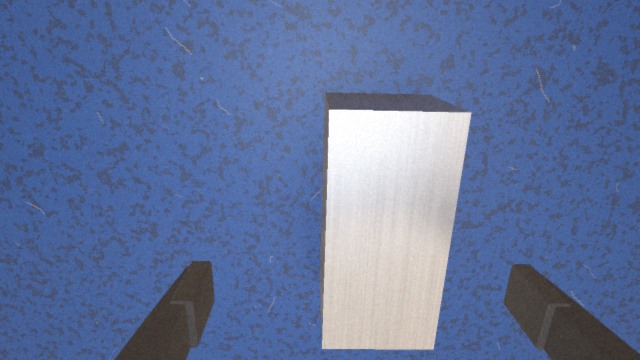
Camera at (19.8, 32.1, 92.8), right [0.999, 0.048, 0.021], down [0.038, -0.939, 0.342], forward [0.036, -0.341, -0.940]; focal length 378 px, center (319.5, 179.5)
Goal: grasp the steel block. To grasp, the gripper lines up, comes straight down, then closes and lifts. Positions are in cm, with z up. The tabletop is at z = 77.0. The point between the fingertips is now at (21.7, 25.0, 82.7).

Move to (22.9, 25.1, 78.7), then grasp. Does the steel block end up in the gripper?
Yes
